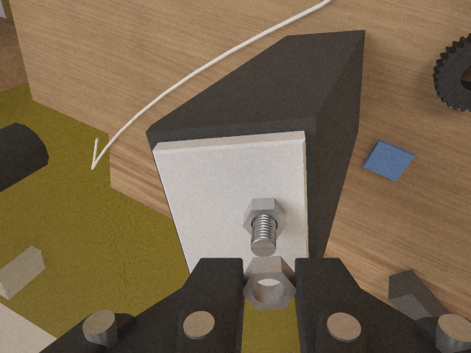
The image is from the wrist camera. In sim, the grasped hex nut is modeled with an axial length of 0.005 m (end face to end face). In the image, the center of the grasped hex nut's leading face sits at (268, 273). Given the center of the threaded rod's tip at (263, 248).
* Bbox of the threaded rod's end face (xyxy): [250, 239, 275, 257]
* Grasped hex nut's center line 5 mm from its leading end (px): (269, 291)
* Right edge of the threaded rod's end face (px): (276, 249)
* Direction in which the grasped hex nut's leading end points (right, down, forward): [0.06, -0.43, 0.90]
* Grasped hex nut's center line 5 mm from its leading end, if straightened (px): (268, 293)
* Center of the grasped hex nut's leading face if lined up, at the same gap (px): (262, 271)
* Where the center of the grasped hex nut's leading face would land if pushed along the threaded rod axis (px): (269, 251)
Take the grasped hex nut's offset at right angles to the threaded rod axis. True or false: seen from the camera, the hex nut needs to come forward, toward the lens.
True
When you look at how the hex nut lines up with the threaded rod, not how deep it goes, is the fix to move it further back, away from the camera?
No
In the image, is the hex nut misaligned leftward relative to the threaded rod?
No
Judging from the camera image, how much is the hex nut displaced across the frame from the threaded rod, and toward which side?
1.4 mm toward the right
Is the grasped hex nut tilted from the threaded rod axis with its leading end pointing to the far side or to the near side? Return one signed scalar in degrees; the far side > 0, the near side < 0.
7
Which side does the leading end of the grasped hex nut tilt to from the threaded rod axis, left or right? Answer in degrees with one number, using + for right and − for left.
-2
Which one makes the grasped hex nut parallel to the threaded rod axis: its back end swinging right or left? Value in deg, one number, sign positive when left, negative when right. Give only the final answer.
2
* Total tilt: 7°
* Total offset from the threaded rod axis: 1.6 mm
